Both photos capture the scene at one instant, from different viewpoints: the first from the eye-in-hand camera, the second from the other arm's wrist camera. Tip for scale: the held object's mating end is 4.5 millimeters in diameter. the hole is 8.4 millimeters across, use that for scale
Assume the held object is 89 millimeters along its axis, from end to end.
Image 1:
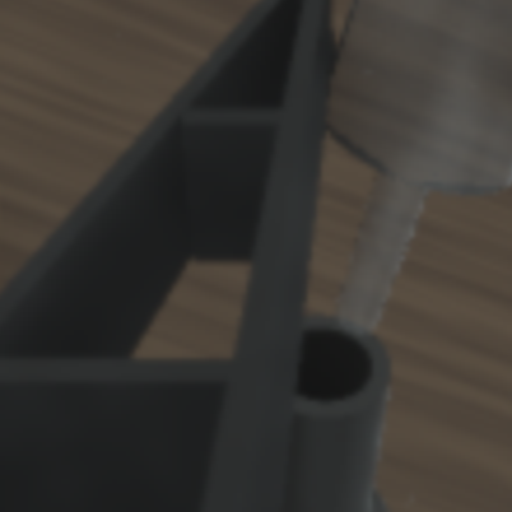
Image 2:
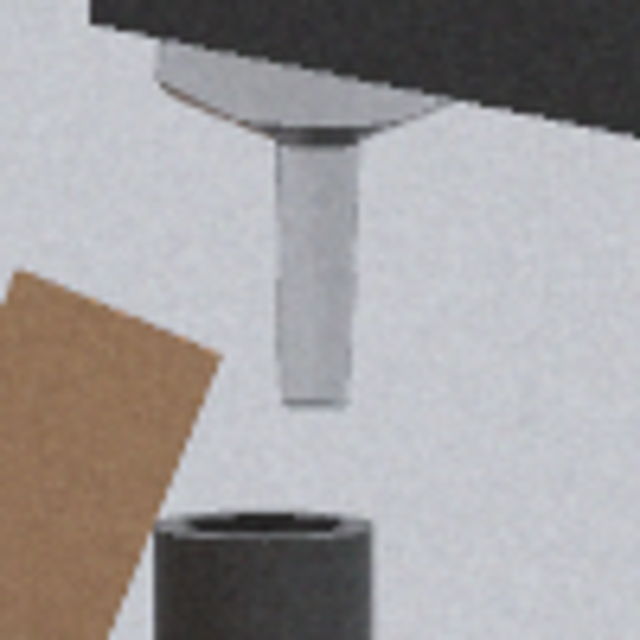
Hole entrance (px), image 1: [322, 363]
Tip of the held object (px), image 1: [354, 319]
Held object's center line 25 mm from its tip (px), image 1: [450, 42]
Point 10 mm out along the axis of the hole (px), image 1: [336, 263]
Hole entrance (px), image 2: [263, 524]
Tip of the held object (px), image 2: [314, 404]
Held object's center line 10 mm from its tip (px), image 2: [317, 213]
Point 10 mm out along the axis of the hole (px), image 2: [264, 331]
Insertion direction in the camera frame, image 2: [0.00, 0.98, 0.21]
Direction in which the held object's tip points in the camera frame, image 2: [-0.01, 1.00, -0.01]
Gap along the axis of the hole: 6.2 mm
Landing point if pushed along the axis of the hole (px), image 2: [314, 522]
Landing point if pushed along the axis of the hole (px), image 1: [345, 381]
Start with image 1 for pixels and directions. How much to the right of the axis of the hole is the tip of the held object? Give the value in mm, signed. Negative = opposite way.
2.1
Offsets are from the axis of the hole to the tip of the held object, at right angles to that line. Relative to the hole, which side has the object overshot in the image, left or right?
Right
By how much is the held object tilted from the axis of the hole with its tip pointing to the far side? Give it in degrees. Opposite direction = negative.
-7
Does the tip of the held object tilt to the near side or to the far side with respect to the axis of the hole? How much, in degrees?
Near side, 7°
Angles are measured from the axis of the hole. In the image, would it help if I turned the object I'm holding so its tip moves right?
Yes
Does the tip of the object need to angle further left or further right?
Further right
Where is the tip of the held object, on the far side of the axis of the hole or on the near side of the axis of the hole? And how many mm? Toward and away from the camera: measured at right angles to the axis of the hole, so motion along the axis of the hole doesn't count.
Near side, 1.7 mm
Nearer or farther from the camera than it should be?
nearer
